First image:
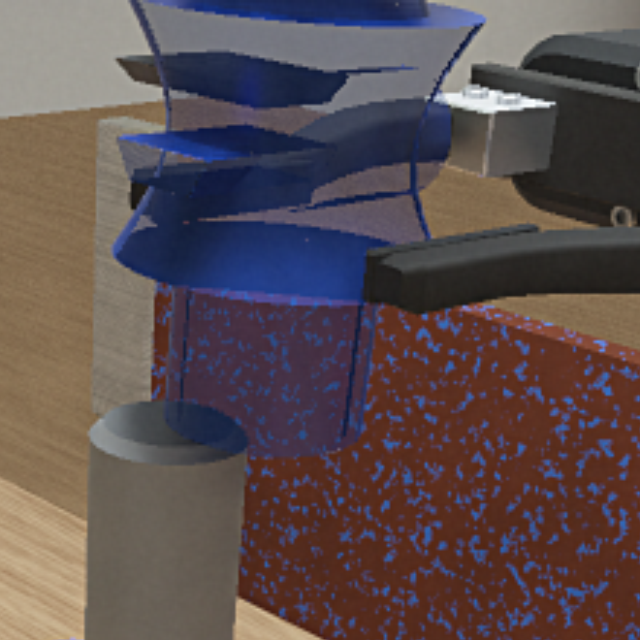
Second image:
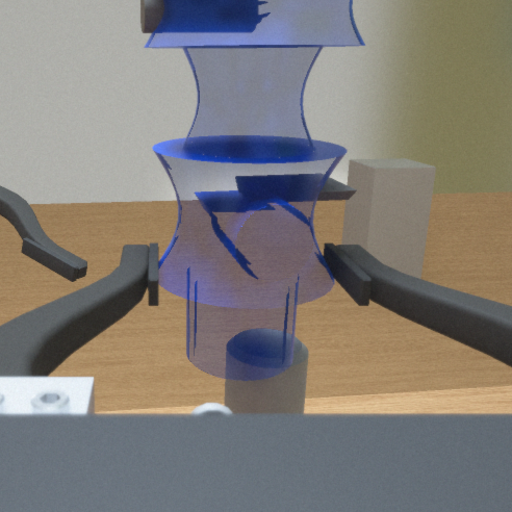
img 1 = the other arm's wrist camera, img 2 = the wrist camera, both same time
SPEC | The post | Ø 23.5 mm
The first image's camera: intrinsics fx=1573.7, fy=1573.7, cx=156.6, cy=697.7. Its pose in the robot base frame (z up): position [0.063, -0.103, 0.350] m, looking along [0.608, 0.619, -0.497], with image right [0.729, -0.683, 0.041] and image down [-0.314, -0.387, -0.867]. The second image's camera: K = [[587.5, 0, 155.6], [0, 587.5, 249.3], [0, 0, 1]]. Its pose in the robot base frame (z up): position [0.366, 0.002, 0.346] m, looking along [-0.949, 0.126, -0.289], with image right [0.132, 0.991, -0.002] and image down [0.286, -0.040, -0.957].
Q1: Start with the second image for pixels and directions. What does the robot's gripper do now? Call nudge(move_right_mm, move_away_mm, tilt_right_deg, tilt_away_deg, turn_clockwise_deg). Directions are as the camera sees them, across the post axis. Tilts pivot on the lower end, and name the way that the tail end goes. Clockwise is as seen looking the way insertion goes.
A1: nudge(7.7, 11.2, 0, 1, 0)
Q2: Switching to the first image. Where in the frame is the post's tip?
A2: (169, 422)
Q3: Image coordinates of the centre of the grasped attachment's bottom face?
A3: (262, 422)
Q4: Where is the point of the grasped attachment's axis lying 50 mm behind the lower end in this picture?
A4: (299, 52)
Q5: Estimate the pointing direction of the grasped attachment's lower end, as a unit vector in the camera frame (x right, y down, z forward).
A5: [-0.06, 0.87, 0.49]
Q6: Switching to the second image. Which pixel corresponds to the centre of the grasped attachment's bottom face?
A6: (238, 353)
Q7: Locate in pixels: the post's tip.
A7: (267, 342)
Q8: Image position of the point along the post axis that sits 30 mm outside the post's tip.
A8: (273, 242)
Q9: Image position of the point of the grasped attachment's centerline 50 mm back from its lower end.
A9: (246, 171)
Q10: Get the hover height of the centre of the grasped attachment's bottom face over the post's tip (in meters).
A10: 0.0013 m
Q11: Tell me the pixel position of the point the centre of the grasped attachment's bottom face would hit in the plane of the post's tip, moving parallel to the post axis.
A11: (238, 358)
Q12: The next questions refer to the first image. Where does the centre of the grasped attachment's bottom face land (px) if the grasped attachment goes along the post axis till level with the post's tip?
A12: (261, 431)
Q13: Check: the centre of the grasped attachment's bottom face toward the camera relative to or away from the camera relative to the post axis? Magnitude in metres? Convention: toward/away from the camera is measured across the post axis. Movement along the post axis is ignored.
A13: toward, 0.0014 m
